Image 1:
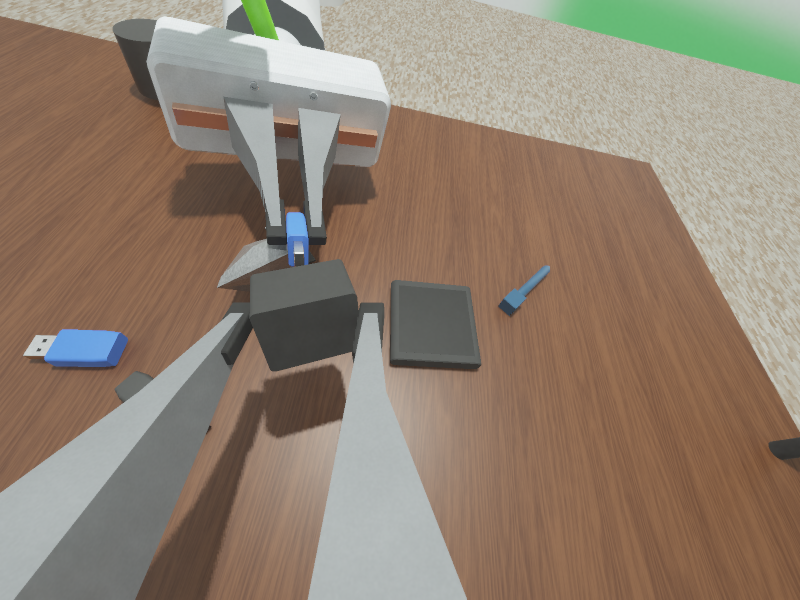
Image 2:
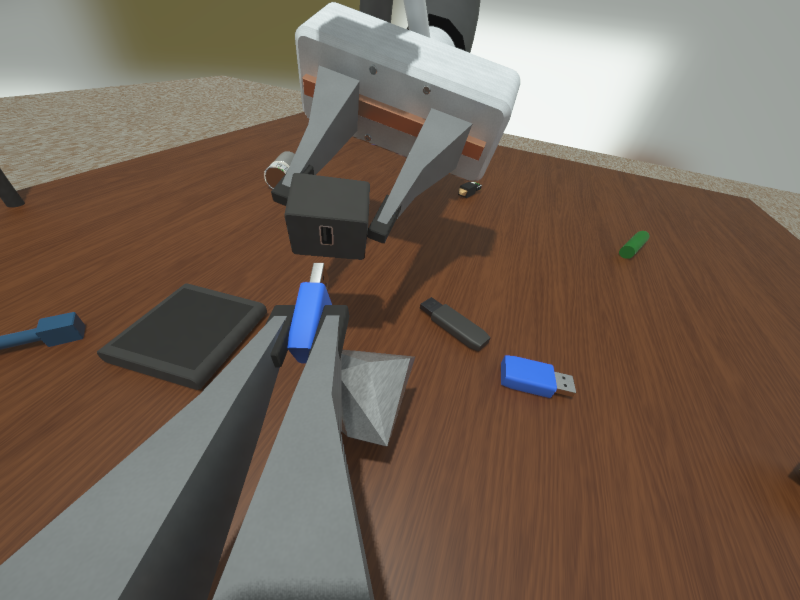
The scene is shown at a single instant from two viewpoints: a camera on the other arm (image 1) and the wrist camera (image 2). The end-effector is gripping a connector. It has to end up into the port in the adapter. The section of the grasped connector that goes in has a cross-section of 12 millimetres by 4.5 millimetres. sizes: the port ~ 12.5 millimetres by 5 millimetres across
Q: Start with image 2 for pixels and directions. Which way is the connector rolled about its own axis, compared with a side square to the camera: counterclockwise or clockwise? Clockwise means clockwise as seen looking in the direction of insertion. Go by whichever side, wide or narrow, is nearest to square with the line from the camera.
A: Counterclockwise
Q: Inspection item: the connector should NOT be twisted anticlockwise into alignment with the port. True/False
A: True
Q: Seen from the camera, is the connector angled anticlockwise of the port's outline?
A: Yes
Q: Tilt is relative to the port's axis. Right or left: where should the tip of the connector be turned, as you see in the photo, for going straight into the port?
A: left
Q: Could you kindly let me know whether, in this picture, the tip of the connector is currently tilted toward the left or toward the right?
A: The tip is tilted toward the right.
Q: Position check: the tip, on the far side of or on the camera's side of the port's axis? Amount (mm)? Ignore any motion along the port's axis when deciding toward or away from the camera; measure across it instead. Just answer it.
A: 1 mm to the camera's side
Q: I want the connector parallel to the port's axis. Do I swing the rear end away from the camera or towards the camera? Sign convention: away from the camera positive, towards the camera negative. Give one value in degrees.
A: +1.0
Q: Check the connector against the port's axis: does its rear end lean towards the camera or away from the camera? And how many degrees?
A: 1.0° towards
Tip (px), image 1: (299, 263)
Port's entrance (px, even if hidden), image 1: (304, 289)
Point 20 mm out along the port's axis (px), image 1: (299, 266)
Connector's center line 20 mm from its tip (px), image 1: (297, 243)
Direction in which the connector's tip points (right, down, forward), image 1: [0.29, 0.62, -0.73]
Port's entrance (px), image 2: (326, 235)
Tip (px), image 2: (321, 270)
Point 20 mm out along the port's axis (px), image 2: (322, 270)
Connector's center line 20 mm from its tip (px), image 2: (313, 310)
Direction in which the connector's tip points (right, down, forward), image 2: [0.03, -0.87, 0.50]
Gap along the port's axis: 21 mm
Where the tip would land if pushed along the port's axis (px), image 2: (326, 234)
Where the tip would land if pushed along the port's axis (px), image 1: (304, 287)
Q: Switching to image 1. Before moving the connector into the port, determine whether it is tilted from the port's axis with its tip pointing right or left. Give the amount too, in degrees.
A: 3.2° left
